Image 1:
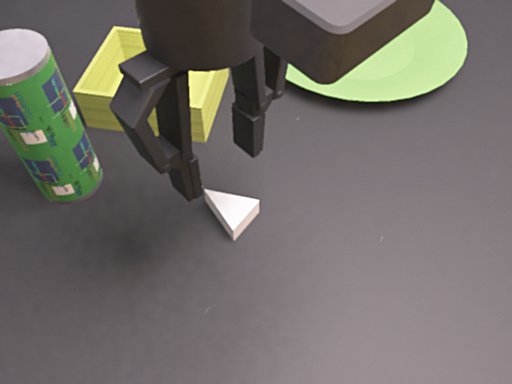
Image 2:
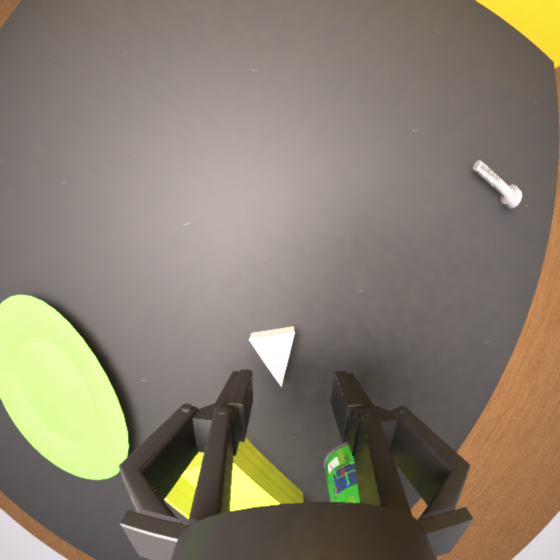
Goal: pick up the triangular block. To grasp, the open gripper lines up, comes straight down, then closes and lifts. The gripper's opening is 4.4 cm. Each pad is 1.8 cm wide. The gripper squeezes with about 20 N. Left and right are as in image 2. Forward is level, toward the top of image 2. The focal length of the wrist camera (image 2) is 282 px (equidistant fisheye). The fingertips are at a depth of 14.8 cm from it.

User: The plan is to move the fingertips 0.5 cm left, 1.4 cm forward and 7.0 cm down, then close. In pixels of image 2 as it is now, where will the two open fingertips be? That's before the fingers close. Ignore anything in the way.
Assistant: (255, 328) and (312, 329)

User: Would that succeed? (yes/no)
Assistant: no

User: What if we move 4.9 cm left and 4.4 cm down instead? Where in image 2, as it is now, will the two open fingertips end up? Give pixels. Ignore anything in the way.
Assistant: (192, 354) and (252, 358)

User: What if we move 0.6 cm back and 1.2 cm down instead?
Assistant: (255, 386) and (328, 388)
